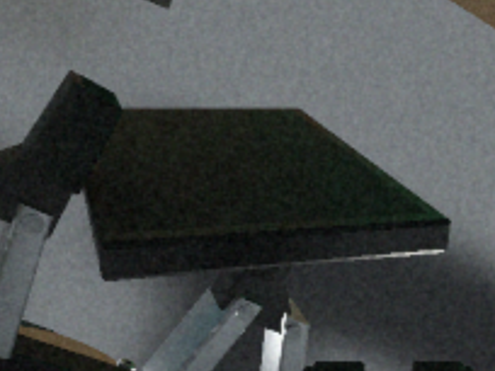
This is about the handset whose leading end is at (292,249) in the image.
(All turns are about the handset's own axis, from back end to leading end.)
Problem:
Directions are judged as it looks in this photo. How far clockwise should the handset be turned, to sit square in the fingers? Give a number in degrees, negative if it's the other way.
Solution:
31
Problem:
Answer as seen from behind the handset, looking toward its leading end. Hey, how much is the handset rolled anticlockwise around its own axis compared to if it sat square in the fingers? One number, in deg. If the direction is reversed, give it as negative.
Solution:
-31
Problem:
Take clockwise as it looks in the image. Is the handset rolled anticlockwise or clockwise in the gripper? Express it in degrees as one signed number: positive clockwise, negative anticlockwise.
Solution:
-31
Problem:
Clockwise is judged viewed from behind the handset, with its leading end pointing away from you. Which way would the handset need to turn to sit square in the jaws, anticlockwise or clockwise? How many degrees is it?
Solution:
Anticlockwise, 31°
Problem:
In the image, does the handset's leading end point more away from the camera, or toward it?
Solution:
Toward
